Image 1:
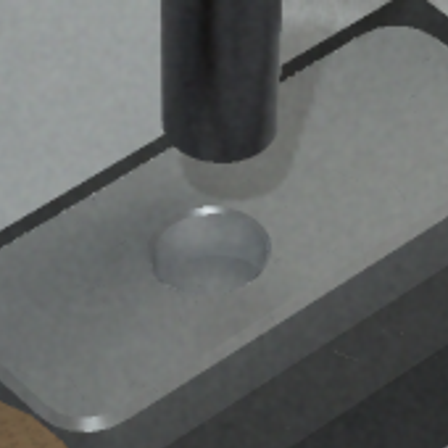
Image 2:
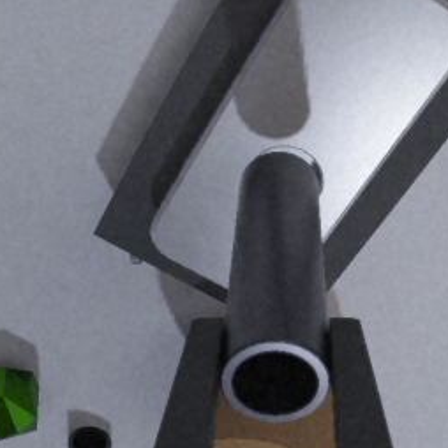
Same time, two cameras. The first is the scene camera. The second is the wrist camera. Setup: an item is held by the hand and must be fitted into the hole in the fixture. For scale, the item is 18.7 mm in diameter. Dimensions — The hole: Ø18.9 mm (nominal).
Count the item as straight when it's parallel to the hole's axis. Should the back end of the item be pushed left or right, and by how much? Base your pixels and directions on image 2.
Left, 5°
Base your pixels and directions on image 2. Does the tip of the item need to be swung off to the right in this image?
Yes.
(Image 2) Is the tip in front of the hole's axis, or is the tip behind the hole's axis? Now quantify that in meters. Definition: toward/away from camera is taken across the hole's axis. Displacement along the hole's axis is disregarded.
In front, 0.0089 m
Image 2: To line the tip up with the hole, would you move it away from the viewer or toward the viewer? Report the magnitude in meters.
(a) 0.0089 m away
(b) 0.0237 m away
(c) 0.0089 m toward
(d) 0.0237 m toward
a
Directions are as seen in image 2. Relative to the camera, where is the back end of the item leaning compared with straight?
Toward the camera
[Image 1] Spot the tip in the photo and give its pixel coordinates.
[220, 122]
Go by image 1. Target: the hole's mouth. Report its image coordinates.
[208, 250]
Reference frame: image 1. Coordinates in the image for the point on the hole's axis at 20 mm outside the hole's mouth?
[197, 161]
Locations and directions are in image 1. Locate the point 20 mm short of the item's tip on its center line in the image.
[221, 28]
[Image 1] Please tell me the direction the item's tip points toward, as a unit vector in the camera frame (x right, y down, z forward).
[-0.11, 0.61, 0.79]
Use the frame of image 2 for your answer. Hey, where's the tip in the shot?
[279, 187]
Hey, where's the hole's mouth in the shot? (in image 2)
[285, 180]
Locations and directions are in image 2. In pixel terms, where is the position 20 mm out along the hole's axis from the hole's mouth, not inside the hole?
[277, 218]
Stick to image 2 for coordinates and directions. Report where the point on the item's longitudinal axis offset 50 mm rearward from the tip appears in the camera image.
[276, 312]
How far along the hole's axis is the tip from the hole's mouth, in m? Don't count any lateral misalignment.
0.0205 m
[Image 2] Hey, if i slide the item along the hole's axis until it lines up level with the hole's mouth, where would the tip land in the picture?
[287, 149]
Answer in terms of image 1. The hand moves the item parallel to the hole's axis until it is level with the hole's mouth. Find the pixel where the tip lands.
[230, 214]
